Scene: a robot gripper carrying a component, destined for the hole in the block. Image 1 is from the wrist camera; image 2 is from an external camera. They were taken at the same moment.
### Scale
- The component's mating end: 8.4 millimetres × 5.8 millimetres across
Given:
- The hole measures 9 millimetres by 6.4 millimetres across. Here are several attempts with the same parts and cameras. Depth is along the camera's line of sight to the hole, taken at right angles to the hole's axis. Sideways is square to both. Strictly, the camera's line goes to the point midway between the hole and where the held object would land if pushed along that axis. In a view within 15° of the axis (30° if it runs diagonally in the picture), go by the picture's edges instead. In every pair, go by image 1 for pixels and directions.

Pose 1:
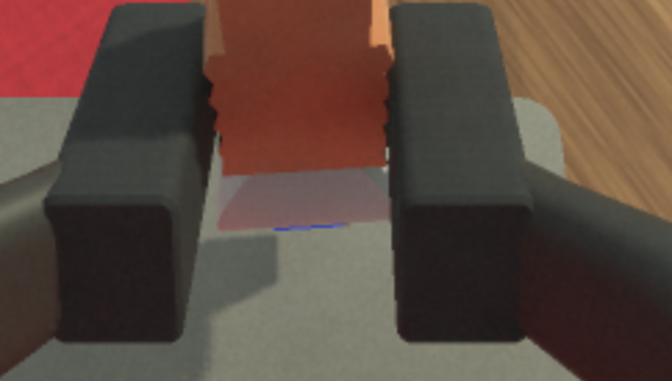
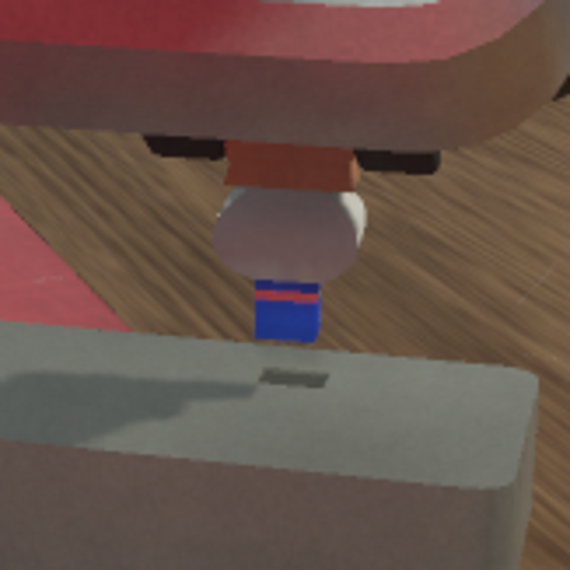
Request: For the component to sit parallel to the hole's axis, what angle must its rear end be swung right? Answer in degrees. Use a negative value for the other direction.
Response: 0
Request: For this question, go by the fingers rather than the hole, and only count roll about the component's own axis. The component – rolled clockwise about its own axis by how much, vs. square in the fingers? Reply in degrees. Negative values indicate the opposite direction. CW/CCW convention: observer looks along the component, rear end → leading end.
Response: -4
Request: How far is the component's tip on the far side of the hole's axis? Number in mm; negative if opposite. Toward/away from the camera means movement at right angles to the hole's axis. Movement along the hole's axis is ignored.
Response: -3.9
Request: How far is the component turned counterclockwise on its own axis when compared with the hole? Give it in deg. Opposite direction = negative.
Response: 4
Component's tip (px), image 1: (307, 206)
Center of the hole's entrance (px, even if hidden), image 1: (311, 198)
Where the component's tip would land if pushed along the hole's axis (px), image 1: (308, 229)

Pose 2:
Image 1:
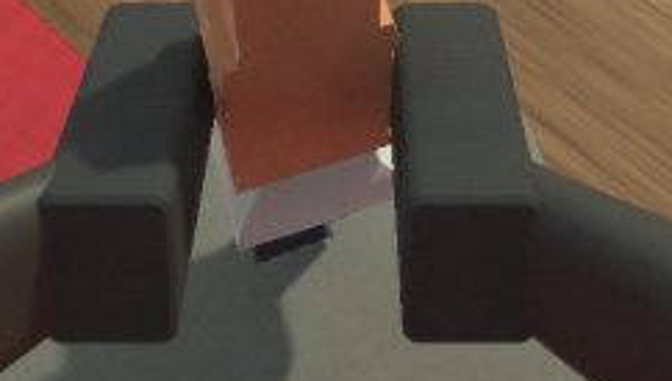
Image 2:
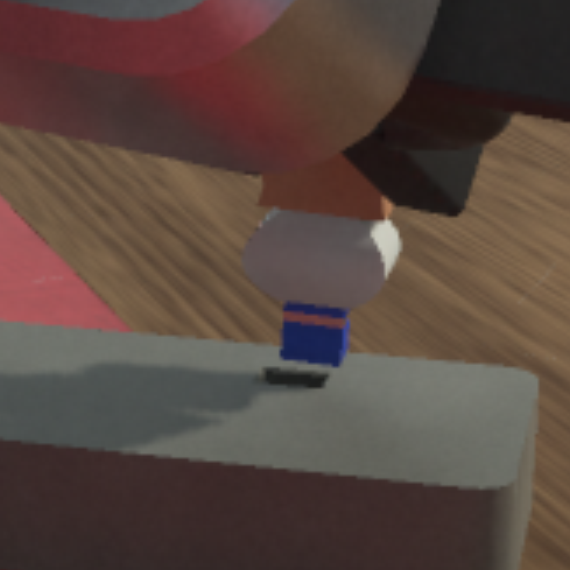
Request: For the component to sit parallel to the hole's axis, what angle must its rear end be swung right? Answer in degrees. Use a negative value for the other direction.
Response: -3
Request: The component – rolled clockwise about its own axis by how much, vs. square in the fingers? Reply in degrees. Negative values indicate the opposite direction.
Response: -18
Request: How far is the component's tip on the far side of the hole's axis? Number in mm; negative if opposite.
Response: 0.3
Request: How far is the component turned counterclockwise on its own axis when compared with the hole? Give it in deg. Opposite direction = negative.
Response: 0
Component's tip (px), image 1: (307, 206)
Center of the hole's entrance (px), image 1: (286, 223)
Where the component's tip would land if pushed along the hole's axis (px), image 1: (308, 215)

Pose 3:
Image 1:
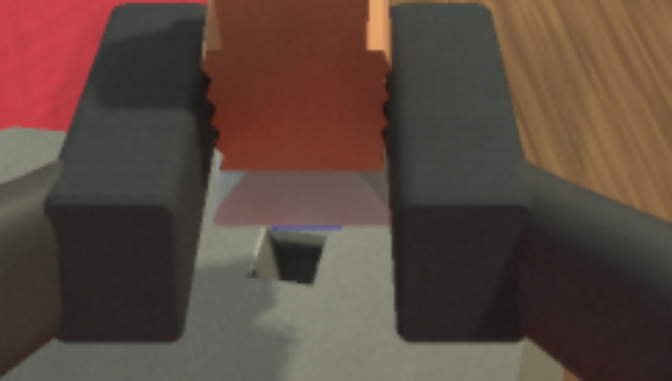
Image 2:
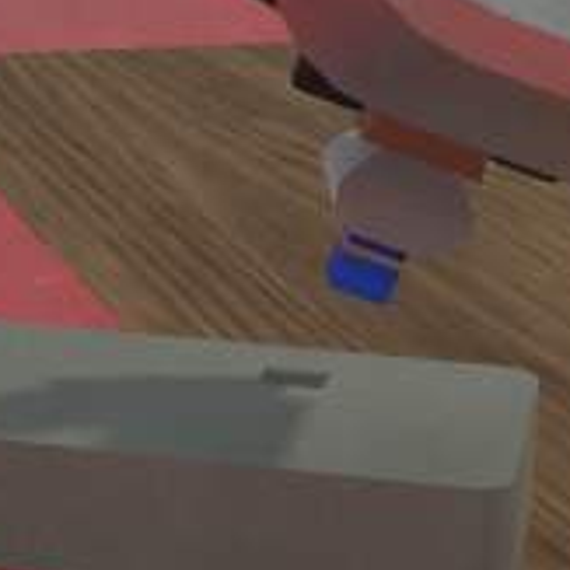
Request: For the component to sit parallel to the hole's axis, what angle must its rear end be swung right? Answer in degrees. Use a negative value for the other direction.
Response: -12
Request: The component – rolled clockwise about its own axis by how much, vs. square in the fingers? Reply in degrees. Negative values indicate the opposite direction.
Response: 0
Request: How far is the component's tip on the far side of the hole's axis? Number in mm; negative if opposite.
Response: -5.9
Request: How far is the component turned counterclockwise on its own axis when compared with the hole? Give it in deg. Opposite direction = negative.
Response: 15
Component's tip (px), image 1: (307, 206)
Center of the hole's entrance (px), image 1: (287, 254)
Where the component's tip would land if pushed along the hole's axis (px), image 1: (345, 254)

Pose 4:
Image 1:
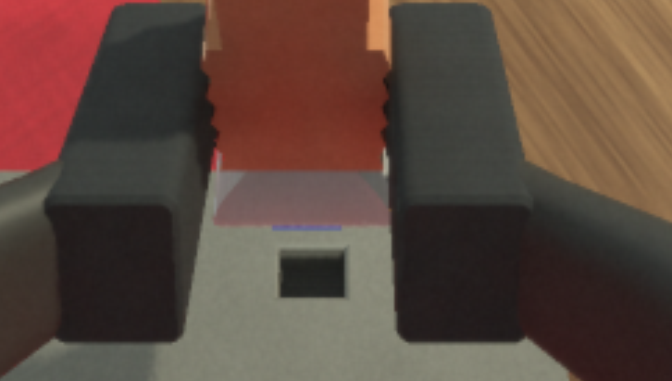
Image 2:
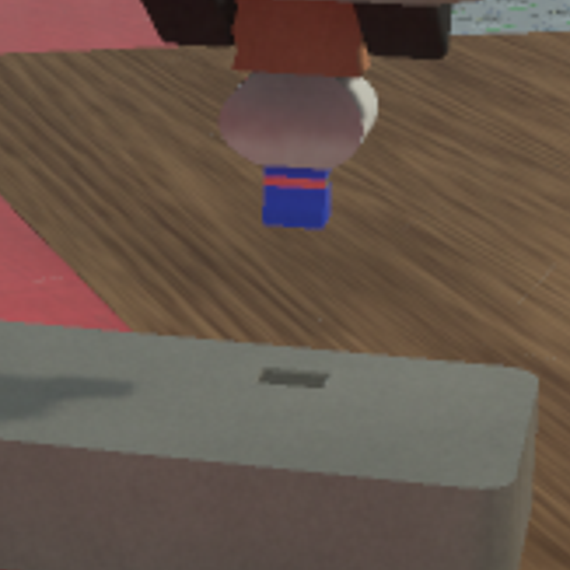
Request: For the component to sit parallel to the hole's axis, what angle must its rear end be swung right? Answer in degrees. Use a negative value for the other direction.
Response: 0
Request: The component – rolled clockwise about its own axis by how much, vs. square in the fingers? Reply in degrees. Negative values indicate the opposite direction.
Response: 0
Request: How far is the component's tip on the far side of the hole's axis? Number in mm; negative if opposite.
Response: 0.0
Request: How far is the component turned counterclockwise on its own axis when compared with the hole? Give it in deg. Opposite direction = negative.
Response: 0
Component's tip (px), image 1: (307, 206)
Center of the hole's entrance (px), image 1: (311, 271)
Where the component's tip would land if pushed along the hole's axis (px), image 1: (311, 271)

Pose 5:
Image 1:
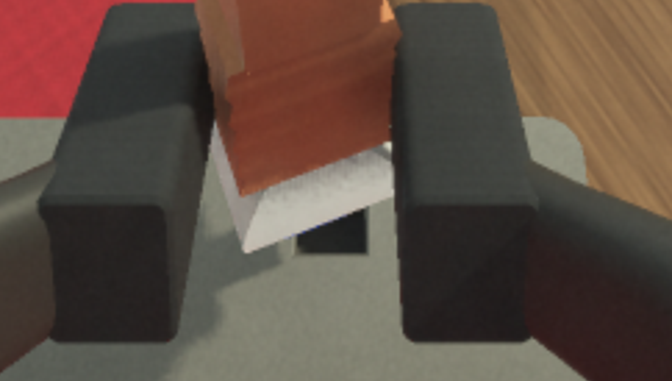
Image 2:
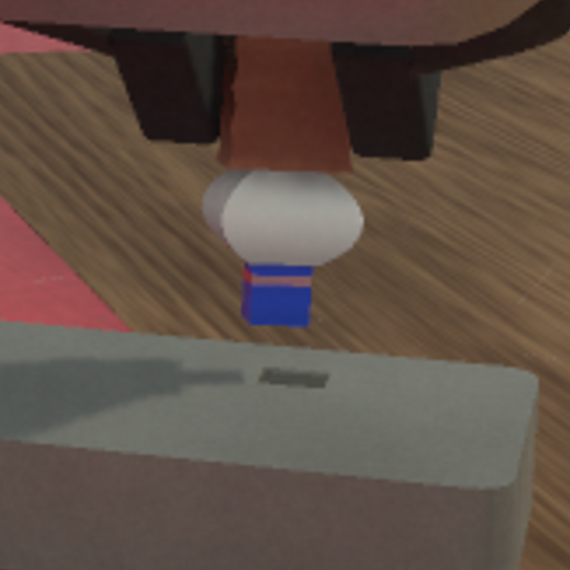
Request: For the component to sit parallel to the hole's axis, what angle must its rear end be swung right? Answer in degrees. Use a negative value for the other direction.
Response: 0
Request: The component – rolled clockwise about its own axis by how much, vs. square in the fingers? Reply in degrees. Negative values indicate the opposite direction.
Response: -21
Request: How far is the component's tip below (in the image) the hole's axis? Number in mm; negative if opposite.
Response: -0.5
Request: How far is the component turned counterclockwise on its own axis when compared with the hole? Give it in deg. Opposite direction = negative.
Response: 21
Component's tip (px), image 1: (307, 206)
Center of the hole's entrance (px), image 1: (330, 226)
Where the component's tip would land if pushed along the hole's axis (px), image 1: (309, 221)

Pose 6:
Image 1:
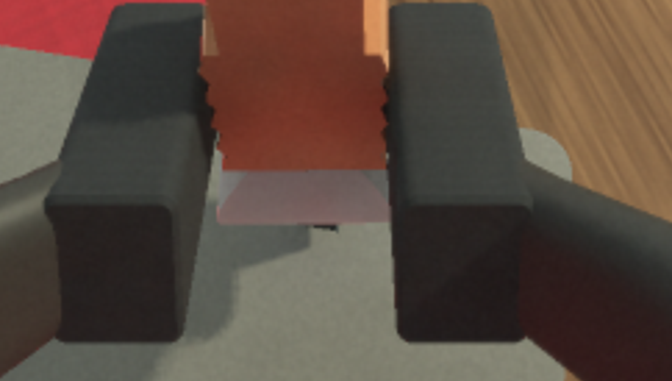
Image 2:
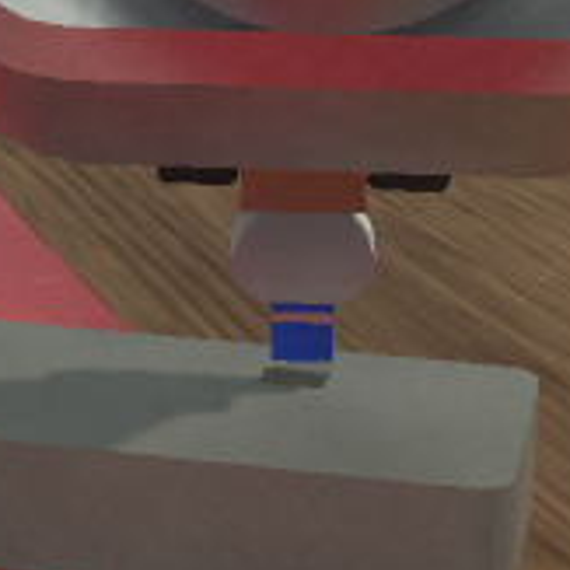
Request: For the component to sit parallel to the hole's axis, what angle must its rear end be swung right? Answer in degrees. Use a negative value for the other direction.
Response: 1
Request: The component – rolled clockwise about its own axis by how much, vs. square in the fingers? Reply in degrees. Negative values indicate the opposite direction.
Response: 0
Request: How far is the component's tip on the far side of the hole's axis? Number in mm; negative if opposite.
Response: -2.0
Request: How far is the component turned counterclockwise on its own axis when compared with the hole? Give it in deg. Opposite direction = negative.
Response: 10
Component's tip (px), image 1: (313, 200)
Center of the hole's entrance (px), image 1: (304, 198)
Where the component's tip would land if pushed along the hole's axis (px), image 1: (313, 213)
